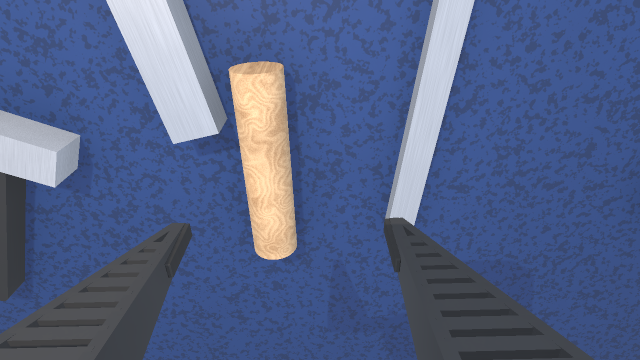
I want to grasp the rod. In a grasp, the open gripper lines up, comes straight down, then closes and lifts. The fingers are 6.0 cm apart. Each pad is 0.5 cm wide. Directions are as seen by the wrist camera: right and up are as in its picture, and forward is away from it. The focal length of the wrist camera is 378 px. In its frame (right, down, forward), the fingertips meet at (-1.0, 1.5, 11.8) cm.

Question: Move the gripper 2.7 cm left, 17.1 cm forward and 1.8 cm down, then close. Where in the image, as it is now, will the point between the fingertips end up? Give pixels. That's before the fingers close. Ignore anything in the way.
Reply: (271, 223)

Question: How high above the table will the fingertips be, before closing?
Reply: 3.1 cm

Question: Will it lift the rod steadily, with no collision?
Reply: No

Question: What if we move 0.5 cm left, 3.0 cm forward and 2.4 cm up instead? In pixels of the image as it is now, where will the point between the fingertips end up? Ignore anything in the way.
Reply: (281, 156)

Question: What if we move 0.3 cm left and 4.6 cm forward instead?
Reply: (288, 213)

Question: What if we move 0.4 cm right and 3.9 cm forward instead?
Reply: (306, 214)
